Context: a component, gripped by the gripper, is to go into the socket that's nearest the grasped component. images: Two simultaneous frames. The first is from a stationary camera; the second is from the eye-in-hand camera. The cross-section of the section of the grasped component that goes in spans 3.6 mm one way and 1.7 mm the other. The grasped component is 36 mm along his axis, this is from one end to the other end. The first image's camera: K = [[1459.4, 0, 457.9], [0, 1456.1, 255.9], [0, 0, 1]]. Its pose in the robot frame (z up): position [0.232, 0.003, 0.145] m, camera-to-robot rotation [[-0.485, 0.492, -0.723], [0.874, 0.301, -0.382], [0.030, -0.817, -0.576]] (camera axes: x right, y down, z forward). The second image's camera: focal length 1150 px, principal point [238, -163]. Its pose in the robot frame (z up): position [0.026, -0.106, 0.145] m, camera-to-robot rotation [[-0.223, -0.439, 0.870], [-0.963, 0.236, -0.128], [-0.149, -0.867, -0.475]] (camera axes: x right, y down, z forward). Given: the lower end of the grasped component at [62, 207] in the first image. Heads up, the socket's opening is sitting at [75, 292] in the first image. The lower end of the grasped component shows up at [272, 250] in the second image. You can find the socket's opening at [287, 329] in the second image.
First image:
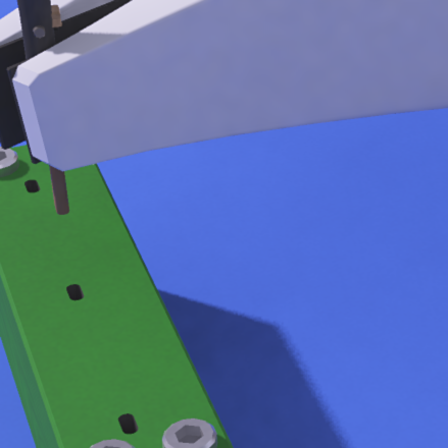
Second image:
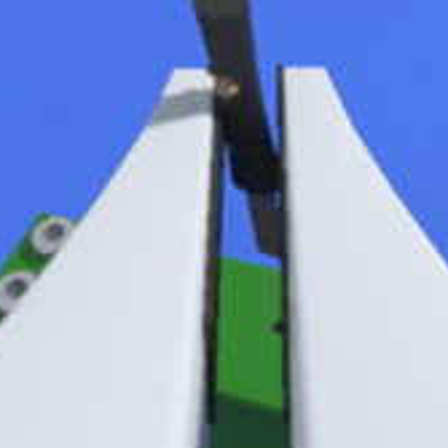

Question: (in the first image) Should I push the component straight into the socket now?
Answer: Not yet. Turn the component 5° anticlockwise, as seen from its back end. Then slide it straight in.

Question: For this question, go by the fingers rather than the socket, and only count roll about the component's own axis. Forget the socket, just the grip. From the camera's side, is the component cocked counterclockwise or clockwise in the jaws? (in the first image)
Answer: clockwise
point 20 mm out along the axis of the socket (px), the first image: [55, 165]
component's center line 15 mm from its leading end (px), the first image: [48, 105]
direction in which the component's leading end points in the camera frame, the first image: [-0.04, 0.82, 0.57]
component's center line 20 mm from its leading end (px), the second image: [245, 121]
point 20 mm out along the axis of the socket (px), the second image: [264, 211]
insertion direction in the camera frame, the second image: [0.15, 0.87, 0.48]
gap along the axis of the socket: 13.6 mm
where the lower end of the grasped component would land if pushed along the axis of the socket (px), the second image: [287, 329]
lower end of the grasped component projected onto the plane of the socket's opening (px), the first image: [74, 292]
